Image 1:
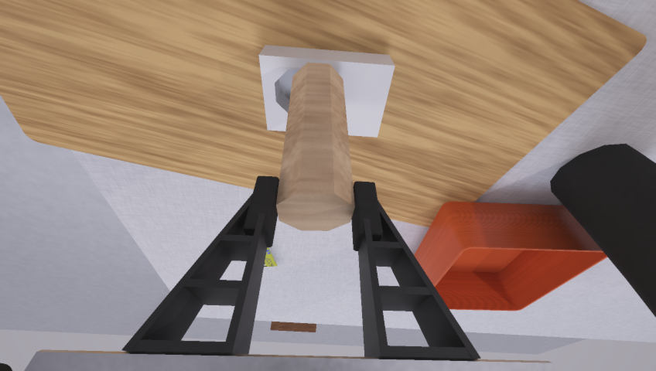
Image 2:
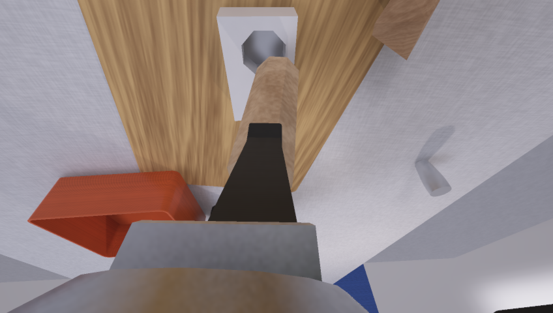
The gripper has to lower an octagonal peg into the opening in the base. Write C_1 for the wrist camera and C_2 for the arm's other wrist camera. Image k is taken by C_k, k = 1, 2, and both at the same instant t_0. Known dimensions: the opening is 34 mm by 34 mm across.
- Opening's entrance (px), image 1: (298, 94)
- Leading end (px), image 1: (317, 87)
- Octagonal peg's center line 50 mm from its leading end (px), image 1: (316, 138)
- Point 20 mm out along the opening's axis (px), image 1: (296, 107)
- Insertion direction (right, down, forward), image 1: [0.00, -0.70, 0.72]
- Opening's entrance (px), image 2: (264, 54)
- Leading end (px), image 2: (277, 77)
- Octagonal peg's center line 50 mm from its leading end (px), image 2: (271, 116)
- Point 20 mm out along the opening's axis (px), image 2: (264, 66)
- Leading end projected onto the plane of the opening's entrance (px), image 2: (277, 71)
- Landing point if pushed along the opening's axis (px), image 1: (318, 81)
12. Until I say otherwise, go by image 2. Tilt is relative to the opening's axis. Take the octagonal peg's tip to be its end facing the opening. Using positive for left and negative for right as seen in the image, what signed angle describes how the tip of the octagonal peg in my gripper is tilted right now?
-10°
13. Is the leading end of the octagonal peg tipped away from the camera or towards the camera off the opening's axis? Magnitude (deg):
Towards, 1°
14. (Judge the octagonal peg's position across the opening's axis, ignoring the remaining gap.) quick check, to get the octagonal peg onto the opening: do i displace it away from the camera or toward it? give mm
toward the camera, 15 mm
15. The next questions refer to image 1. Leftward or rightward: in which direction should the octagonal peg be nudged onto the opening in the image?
Leftward
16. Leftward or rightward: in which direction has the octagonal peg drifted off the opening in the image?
Rightward
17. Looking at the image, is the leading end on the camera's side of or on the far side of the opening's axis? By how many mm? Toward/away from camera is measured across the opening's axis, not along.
Camera's side, 12 mm
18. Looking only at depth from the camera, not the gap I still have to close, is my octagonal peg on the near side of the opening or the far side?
It's on the near side.
